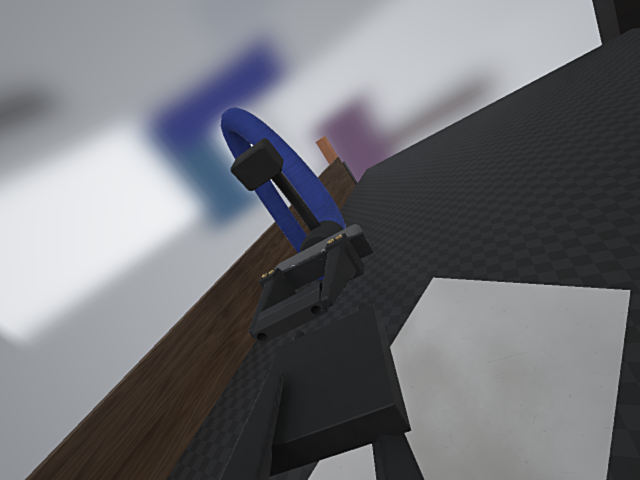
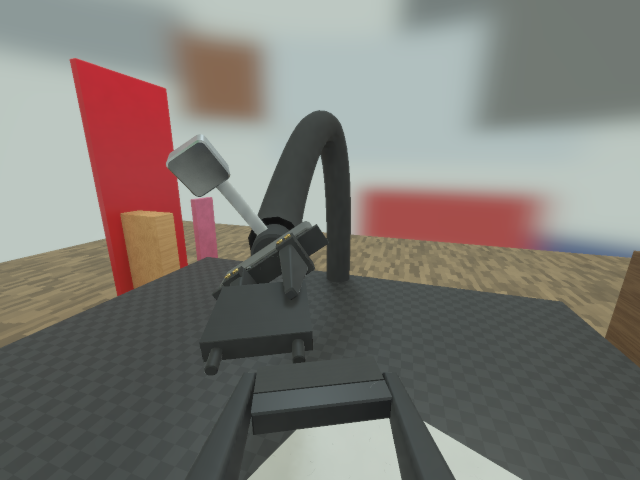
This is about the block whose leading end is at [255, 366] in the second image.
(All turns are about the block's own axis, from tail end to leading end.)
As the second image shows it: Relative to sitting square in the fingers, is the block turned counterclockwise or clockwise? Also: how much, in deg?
30° clockwise
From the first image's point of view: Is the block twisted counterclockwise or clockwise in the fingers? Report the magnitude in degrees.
30° counterclockwise
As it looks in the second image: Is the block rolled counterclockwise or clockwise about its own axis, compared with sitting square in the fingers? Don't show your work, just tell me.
clockwise
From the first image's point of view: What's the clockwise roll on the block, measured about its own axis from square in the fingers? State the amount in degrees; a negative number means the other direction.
-30
